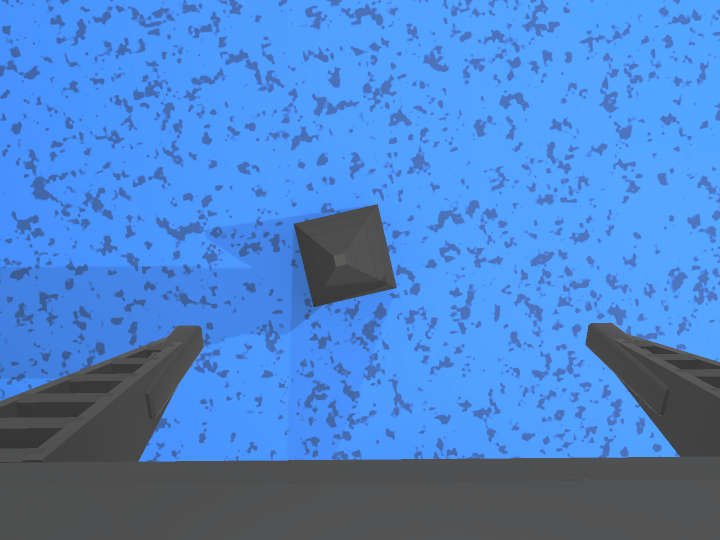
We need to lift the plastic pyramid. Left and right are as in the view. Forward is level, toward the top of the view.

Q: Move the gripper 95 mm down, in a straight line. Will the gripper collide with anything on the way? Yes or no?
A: Yes

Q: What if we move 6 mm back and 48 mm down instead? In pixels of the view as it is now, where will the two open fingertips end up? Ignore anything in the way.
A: [247, 328] and [520, 326]

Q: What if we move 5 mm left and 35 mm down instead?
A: [222, 316] and [518, 314]
